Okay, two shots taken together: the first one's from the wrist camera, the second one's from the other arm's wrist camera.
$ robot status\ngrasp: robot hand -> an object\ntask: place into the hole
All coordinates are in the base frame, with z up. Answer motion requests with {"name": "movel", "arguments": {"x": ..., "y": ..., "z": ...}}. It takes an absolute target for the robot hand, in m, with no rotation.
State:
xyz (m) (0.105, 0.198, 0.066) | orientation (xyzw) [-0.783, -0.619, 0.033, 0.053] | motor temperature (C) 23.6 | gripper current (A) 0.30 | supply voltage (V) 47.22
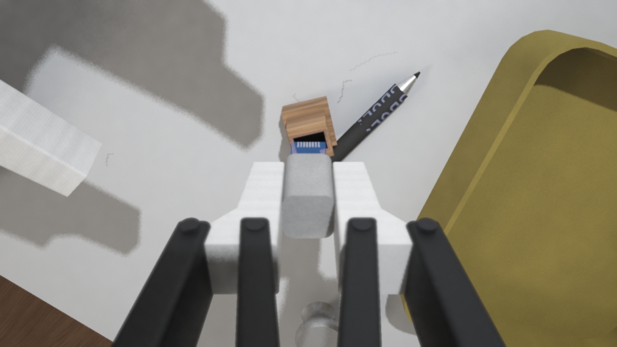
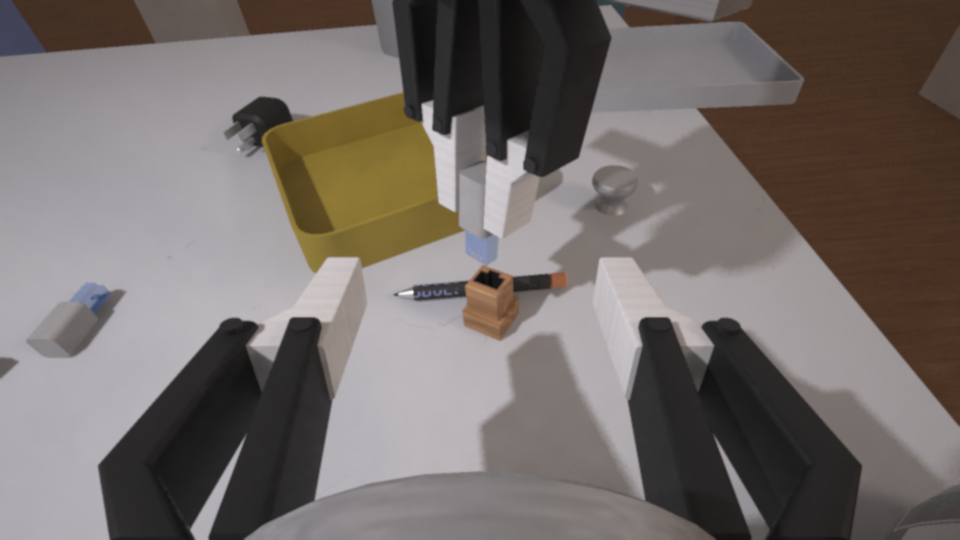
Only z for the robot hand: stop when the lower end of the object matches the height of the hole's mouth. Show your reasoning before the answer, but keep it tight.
Now at (0.105, 0.198, 0.066)
Move by (0.000, 0.000, -0.018)
x: 0.105 + 0.000 = 0.105
y: 0.198 + 0.000 = 0.198
z: 0.066 - 0.018 = 0.048
Final answer: {"name": "movel", "arguments": {"x": 0.105, "y": 0.198, "z": 0.048}}

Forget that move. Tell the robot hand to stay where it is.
{"name": "movel", "arguments": {"x": 0.105, "y": 0.198, "z": 0.066}}
